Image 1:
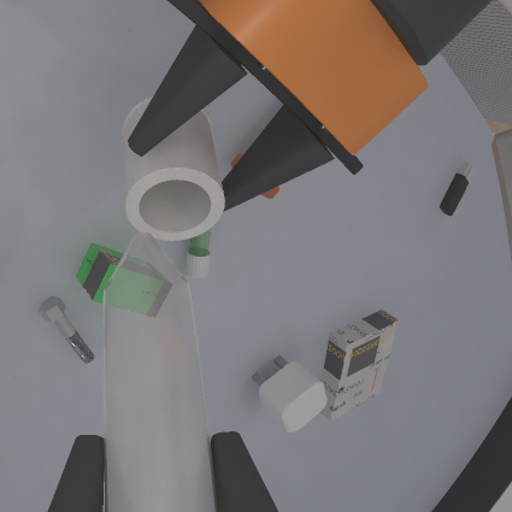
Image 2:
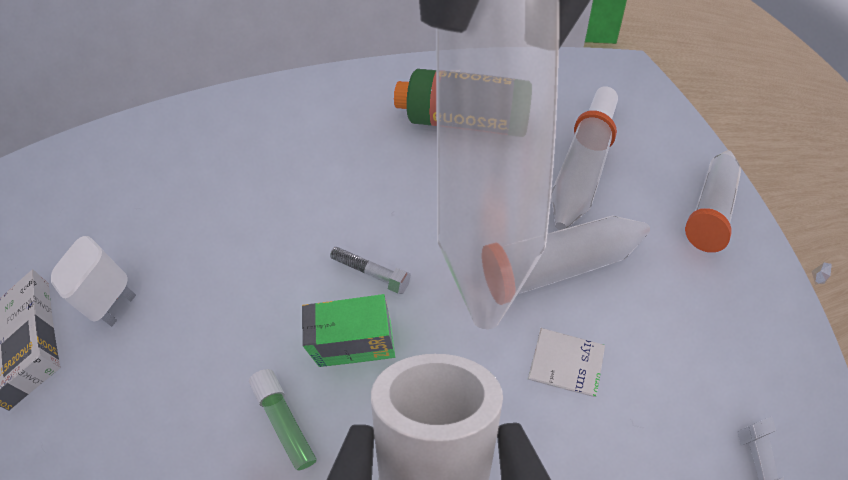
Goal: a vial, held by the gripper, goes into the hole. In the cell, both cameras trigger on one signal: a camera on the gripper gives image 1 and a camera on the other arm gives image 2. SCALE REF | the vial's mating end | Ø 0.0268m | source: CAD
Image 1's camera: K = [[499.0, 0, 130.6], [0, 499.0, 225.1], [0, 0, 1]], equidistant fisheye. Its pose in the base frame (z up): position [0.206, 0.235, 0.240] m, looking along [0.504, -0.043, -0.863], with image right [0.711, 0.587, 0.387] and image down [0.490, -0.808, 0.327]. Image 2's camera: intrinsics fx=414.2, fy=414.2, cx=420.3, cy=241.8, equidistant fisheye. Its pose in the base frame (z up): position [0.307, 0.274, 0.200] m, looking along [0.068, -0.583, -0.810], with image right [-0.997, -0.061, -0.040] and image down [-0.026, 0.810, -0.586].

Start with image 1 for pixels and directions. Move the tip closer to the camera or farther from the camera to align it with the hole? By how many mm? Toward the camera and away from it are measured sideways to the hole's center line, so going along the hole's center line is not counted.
Farther, 6.3 mm

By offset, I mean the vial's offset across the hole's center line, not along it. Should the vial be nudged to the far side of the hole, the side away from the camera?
Yes

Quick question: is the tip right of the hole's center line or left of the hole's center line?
Left

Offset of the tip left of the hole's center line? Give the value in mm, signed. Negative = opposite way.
12.1

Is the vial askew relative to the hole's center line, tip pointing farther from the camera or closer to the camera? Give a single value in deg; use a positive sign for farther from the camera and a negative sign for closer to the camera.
1

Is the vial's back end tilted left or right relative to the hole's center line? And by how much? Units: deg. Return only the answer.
Right, 2°

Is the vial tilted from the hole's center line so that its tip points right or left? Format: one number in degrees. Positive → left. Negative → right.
2
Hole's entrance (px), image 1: (175, 207)
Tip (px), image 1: (142, 238)
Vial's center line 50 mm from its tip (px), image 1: (152, 369)
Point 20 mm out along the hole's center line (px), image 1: (178, 246)
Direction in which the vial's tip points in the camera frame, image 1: [-0.04, -0.70, 0.71]
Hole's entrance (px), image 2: (436, 391)
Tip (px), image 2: (486, 322)
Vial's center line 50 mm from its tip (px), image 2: (496, 134)
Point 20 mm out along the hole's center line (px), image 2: (438, 334)
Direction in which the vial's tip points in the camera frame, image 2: [0.01, 0.92, 0.39]
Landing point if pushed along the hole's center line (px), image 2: (480, 381)
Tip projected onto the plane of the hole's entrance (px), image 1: (141, 196)

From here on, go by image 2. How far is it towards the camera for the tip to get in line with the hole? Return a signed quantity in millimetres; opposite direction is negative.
5.7

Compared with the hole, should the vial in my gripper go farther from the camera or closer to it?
It should go closer to the camera.
